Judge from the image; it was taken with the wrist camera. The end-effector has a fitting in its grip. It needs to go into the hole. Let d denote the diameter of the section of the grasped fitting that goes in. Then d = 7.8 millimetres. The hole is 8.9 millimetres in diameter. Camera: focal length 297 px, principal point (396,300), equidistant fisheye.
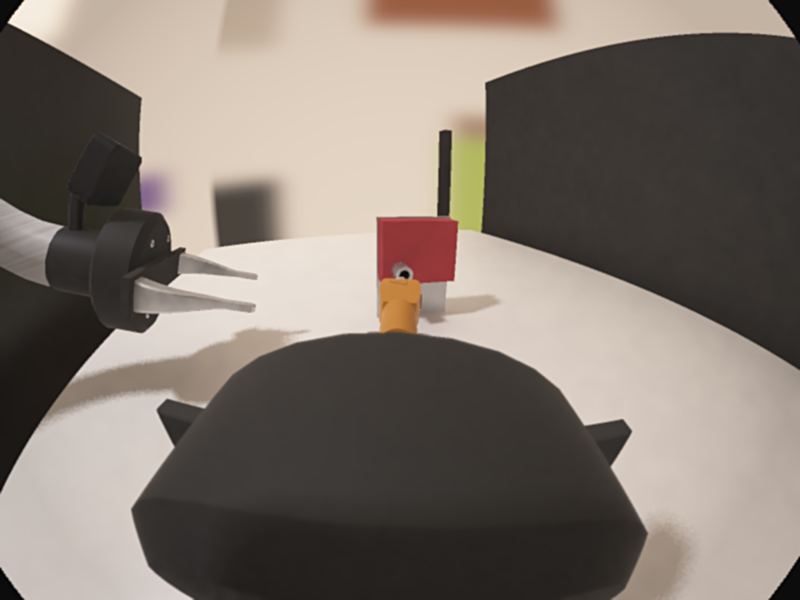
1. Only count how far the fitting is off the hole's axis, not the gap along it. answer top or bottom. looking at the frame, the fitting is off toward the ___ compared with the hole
top
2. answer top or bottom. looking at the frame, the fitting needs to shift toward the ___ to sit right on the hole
bottom
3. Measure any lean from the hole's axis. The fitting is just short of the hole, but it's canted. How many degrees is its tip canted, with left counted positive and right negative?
-15.3°
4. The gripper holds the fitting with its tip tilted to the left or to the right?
The tip is tilted to the right.
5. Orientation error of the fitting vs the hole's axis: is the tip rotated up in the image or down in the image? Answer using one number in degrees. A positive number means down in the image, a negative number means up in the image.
1.9
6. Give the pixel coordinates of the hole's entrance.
(404,275)
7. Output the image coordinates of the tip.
(400,282)
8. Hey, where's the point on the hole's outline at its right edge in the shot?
(409,275)
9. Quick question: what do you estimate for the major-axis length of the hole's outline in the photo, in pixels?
11
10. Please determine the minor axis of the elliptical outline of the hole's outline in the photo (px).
10
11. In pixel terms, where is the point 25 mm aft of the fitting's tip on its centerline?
(400,294)
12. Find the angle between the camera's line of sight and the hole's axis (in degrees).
22.8
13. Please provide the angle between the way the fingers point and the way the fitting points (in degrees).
0.0
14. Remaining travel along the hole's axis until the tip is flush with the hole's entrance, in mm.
45 mm
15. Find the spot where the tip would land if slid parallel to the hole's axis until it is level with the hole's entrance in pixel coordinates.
(386,265)
